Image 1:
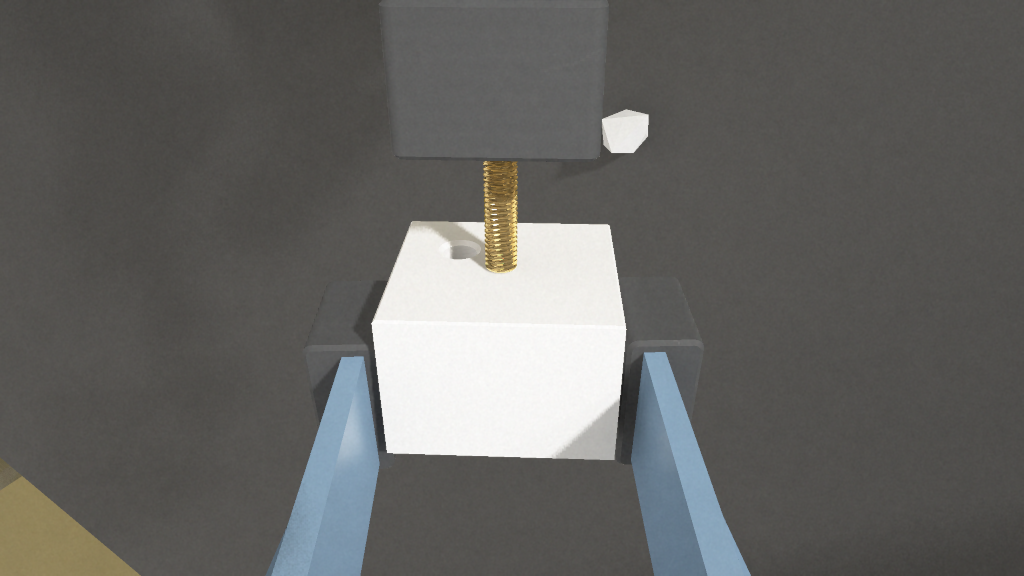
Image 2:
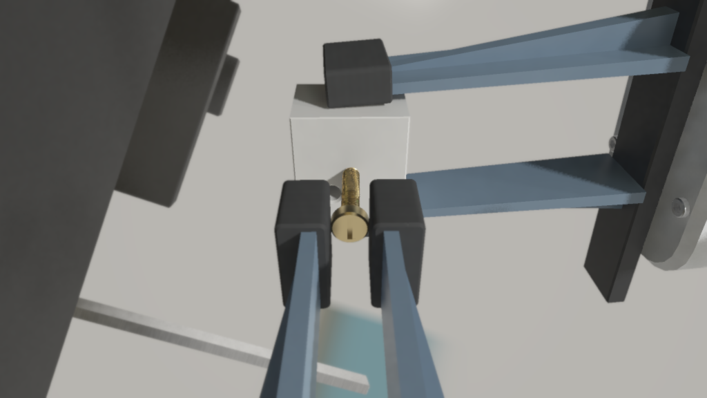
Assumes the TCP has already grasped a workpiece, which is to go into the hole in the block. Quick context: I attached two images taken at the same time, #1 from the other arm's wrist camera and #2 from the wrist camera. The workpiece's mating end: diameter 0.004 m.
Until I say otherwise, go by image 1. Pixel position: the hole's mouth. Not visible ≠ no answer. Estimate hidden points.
(459, 249)
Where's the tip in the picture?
(501, 266)
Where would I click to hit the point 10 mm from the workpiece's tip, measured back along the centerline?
(500, 189)
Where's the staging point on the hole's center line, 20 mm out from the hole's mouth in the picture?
(452, 93)
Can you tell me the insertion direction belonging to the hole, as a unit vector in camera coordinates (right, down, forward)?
[0.00, 0.86, 0.50]
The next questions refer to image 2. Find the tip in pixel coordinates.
(351, 174)
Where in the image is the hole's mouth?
(331, 194)
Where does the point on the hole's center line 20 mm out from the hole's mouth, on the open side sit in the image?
(329, 249)
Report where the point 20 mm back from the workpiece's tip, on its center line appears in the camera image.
(349, 228)
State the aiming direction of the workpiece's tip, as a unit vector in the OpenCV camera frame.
[0.01, -0.57, 0.82]
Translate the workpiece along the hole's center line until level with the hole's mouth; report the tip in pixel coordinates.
(351, 173)
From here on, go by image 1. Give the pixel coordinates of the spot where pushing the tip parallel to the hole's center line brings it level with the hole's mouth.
(501, 267)
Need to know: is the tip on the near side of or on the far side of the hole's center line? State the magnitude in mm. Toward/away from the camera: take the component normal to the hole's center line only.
Near side, 5.1 mm
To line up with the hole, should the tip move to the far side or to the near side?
Far side
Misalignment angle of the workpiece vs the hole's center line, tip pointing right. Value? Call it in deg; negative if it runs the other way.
0
